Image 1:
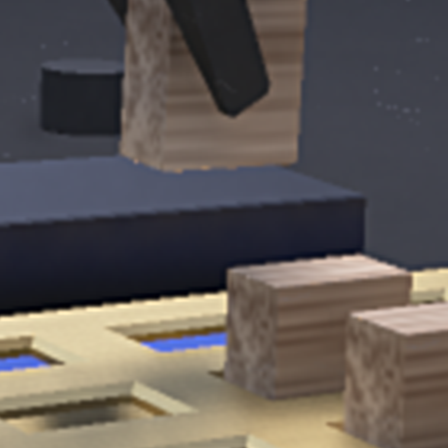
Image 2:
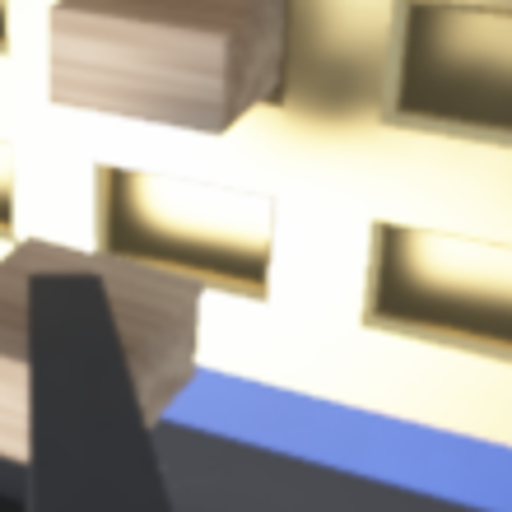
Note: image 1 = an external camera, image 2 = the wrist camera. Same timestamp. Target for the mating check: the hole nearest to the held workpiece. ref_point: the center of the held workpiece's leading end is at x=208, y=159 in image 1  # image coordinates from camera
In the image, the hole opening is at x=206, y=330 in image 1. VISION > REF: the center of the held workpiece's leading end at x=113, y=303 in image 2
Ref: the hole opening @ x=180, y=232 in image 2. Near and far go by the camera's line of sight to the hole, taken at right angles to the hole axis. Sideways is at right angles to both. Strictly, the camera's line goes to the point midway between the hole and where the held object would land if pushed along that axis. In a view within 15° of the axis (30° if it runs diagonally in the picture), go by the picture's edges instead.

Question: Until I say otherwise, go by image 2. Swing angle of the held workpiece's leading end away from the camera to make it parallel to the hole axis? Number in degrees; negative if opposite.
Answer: 0

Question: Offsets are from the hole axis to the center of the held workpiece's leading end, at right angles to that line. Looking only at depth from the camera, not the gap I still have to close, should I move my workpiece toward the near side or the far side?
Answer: Toward the far side.

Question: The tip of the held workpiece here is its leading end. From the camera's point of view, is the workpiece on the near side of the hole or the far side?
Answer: The near side.
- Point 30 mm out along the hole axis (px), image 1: x=211, y=157
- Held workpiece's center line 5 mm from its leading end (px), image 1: x=209, y=129
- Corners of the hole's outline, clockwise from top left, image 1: x=115, y=328, x=246, y=313, x=296, y=333, x=163, y=349
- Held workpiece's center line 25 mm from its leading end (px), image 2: x=18, y=392
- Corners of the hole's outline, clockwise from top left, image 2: x=100, y=169, x=267, y=204, x=261, y=296, x=100, y=257
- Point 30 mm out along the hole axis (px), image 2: x=88, y=325
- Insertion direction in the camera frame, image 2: [0.50, -0.49, 0.72]
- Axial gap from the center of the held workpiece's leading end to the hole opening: 31 mm
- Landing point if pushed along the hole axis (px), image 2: x=206, y=207
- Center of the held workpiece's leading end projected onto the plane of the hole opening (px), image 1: x=202, y=340
